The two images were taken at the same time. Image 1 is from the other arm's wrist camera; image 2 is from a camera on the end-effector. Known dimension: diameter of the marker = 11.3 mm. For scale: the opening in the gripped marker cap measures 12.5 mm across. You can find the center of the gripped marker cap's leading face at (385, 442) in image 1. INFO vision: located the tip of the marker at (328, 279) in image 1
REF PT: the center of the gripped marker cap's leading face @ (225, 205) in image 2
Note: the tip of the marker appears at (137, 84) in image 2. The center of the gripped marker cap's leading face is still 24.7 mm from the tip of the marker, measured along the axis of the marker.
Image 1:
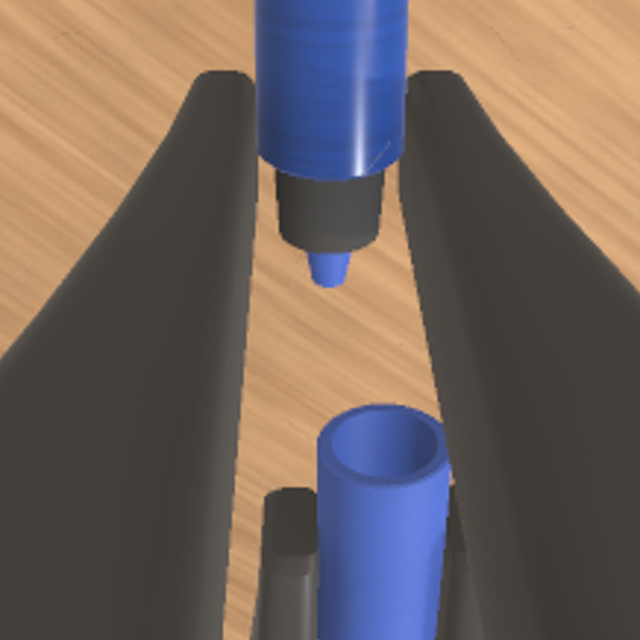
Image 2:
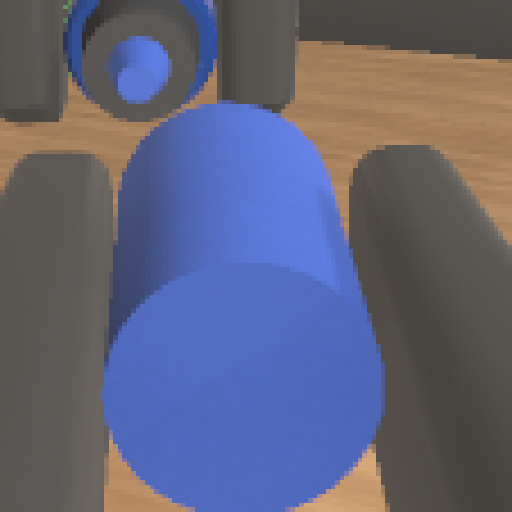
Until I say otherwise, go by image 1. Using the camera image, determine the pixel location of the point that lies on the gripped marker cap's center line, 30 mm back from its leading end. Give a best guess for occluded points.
(377, 612)

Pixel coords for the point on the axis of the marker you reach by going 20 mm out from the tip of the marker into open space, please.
(326, 428)

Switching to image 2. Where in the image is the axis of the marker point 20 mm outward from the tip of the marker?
(131, 148)

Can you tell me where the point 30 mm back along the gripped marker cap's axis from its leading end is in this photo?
(241, 367)

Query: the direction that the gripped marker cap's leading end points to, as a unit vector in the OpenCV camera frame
[-0.01, -0.21, 0.98]

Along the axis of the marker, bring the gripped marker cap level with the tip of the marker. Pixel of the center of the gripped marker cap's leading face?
(218, 117)

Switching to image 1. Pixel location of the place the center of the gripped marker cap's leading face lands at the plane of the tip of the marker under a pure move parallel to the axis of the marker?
(393, 263)

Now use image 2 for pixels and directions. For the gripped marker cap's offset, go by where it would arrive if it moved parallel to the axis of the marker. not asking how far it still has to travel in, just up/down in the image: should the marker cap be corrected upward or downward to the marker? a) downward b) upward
b

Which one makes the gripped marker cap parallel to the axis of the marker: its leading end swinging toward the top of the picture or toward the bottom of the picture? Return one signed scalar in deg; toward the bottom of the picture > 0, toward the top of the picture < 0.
0

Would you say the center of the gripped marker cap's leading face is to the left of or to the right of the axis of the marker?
right

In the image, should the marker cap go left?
Yes

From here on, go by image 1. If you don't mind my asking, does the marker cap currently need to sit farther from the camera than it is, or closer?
closer

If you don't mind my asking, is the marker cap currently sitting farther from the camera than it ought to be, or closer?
farther
